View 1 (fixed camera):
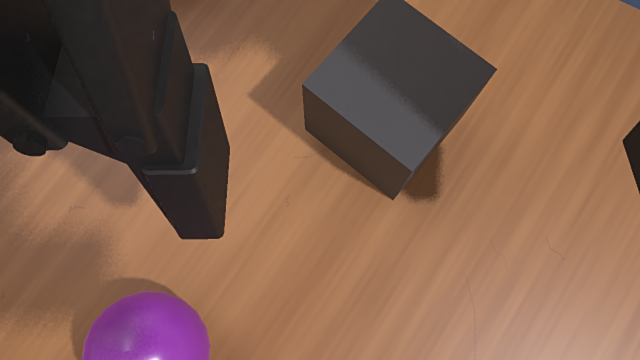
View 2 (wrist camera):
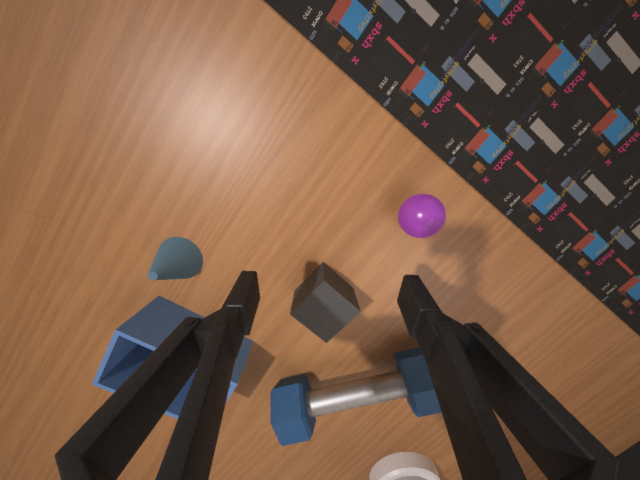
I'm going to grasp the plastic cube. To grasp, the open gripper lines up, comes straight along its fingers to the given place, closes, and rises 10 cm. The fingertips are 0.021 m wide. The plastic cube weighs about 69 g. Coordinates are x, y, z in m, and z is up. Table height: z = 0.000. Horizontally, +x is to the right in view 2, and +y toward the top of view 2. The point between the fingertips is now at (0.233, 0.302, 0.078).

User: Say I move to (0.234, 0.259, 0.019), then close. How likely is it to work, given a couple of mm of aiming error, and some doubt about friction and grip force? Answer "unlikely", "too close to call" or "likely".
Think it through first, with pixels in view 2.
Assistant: Open fingertips: (278, 298) and (375, 300)
Their height above the table: 0.019 m
Way in: clear.
The fingers overlap it by 0.027 m from their tips.
Width at the pads: 0.059 m
Once gripped, the pads press on it head-on.
Weight: about 69 g
Center of mass: (324, 300)
The pads can hold that.
Answer: likely

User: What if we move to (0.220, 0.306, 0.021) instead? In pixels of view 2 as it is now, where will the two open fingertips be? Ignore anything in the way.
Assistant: (258, 250) and (363, 253)

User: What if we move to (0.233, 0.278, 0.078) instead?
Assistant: (261, 316) and (396, 319)

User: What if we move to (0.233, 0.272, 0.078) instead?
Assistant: (262, 325) and (395, 328)

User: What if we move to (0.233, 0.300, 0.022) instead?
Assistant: (274, 257) and (378, 260)
